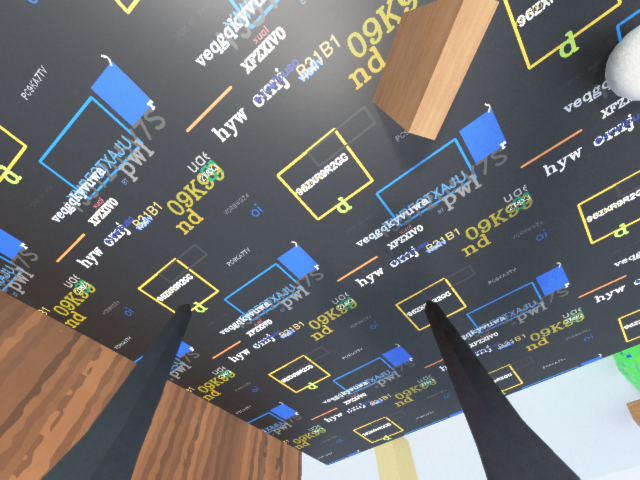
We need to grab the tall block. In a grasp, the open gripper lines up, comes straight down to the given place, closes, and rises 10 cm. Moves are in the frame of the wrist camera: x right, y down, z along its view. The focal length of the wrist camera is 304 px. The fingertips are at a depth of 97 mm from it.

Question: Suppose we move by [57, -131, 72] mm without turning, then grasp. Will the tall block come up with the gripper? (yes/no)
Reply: yes

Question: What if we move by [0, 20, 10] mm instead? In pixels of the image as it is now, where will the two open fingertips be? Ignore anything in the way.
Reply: [203, 358] and [415, 354]

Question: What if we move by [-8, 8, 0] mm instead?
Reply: [166, 332] and [401, 328]

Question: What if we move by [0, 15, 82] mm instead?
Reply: [250, 302] and [377, 300]

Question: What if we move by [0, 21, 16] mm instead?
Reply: [209, 354] and [410, 351]

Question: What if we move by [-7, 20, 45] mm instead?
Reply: [217, 330] and [378, 327]

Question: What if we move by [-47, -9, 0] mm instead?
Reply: [40, 279] and [279, 277]

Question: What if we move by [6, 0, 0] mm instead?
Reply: [208, 308] and [442, 305]
